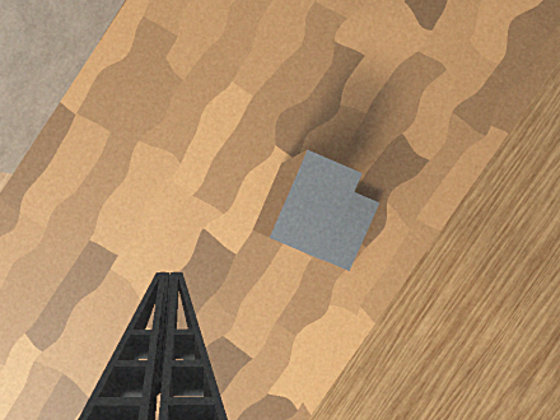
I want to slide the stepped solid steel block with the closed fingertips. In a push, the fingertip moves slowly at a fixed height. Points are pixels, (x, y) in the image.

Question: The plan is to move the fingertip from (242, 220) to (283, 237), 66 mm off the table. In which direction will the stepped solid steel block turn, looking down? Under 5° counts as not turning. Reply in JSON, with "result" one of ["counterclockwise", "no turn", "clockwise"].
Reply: {"result": "counterclockwise"}
